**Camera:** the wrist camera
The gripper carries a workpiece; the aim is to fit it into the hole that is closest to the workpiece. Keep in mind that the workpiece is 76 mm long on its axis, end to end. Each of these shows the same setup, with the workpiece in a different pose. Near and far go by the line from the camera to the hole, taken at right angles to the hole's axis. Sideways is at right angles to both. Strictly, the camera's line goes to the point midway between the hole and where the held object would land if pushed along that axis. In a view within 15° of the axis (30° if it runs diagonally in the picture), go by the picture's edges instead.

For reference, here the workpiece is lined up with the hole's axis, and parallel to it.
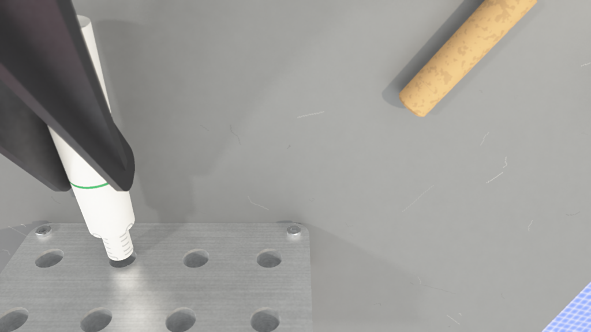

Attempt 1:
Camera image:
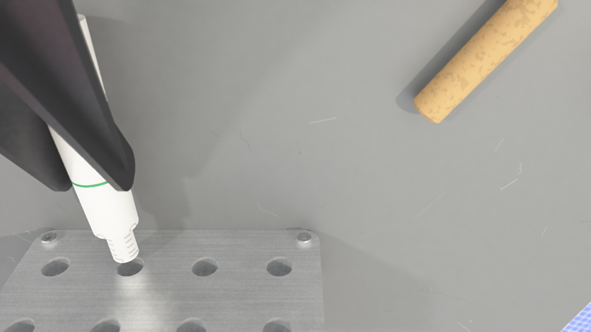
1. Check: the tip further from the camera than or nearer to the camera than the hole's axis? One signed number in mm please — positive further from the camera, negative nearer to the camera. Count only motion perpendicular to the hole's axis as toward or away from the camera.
2.6
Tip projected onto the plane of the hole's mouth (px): (128, 261)

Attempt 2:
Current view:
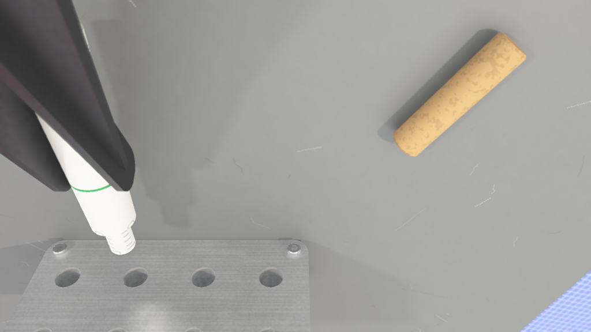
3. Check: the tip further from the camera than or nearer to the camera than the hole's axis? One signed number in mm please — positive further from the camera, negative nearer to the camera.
0.0
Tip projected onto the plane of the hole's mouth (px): (135, 276)

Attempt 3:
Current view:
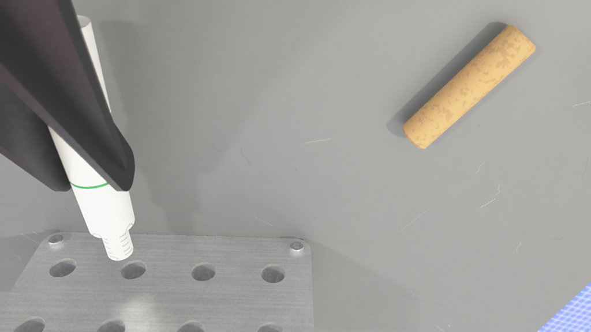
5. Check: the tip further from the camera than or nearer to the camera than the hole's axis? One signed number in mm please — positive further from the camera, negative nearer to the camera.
-1.8
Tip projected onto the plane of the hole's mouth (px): (127, 275)

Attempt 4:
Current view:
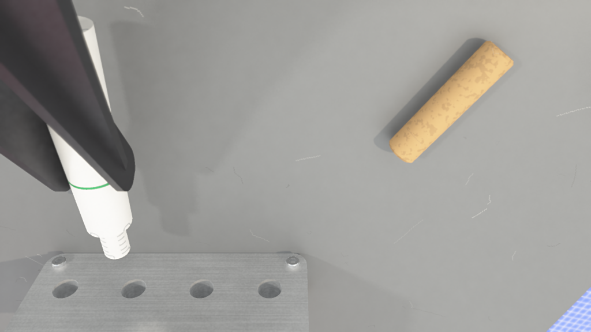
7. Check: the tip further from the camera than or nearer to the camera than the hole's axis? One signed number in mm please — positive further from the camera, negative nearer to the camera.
-0.6
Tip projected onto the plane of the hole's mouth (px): (130, 291)

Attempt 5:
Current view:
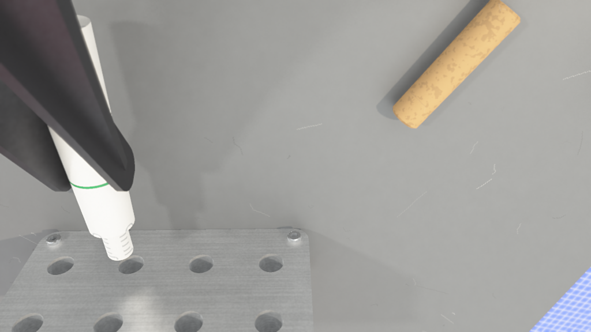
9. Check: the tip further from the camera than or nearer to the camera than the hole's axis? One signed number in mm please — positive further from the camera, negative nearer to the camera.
-3.2
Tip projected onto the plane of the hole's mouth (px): (127, 272)
